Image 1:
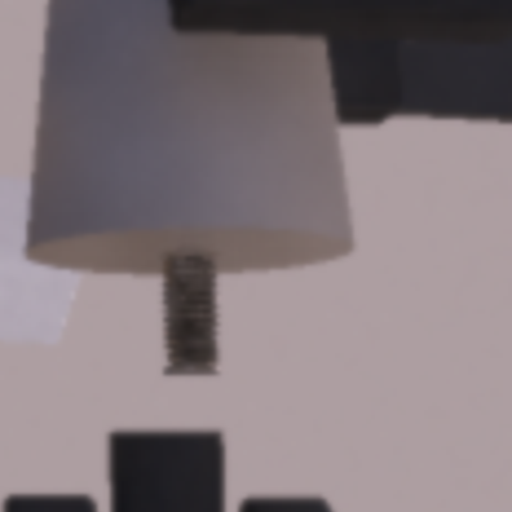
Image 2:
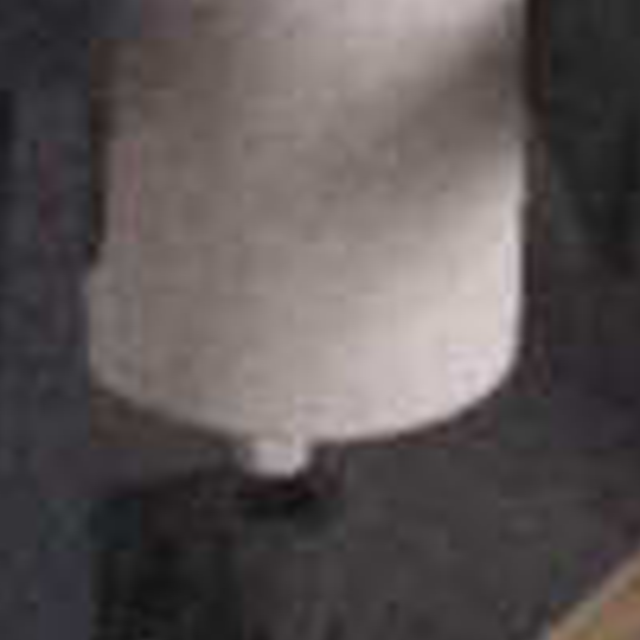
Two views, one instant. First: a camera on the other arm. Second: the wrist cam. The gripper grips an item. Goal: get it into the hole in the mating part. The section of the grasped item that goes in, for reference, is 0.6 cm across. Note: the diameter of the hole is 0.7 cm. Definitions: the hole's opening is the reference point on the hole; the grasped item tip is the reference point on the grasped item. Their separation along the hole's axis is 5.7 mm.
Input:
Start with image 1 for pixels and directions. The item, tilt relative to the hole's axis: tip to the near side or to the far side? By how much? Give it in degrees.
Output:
0°
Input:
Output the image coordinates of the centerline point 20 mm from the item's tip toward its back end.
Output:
(187, 178)
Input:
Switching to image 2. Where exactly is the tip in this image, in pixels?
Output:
(268, 453)
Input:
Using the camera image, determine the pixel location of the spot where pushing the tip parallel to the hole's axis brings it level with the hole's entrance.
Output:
(262, 515)
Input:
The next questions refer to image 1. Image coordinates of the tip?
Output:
(191, 374)
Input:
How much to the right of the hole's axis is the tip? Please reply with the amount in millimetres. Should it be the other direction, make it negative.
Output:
+2.7
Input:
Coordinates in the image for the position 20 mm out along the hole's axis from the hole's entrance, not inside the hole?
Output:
(163, 234)
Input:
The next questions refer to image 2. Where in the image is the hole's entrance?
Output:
(268, 496)
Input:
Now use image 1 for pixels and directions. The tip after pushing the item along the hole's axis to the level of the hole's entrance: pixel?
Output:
(192, 430)
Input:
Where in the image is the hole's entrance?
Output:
(166, 431)
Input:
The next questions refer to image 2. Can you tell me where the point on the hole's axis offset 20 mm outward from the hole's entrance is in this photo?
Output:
(290, 273)
